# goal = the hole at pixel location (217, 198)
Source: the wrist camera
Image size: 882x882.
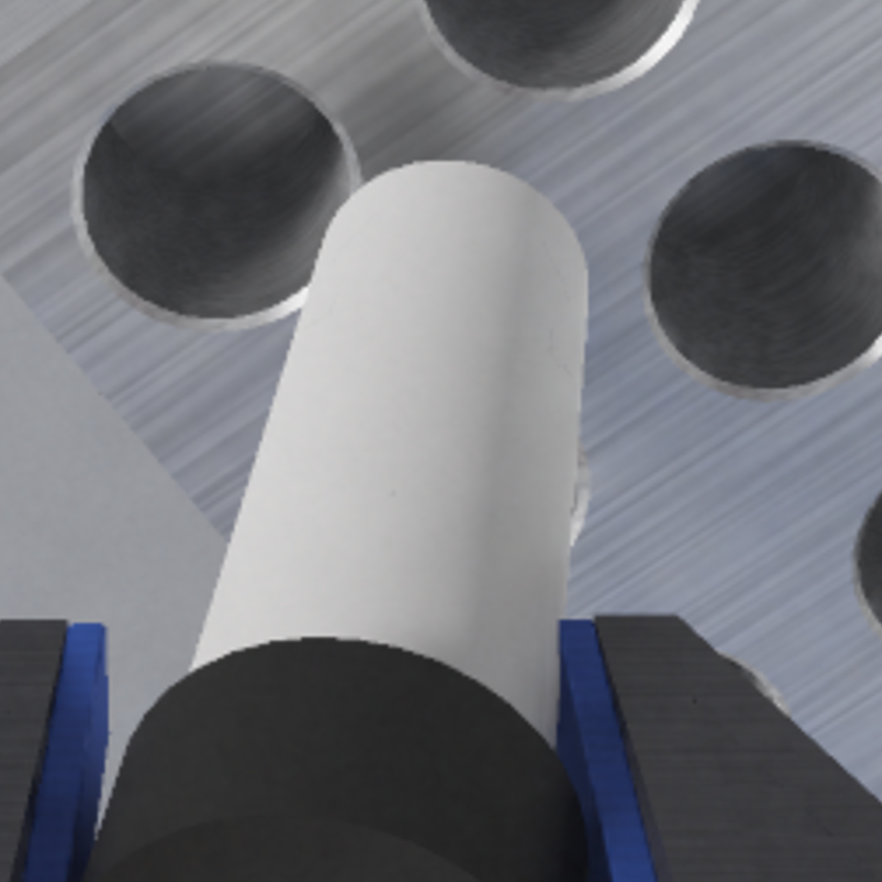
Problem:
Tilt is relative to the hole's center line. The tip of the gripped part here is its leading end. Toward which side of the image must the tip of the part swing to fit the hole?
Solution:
Left

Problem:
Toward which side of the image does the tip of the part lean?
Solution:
Right

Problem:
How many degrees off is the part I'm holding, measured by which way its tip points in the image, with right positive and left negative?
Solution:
12°

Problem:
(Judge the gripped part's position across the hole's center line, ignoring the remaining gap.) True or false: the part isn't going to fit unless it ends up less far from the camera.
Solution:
True

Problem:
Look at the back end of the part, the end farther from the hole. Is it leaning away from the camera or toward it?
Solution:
Away

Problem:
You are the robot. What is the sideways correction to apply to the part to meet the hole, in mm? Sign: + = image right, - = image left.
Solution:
-15.2 mm

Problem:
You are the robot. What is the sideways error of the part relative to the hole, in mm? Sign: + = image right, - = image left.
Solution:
+15.2 mm
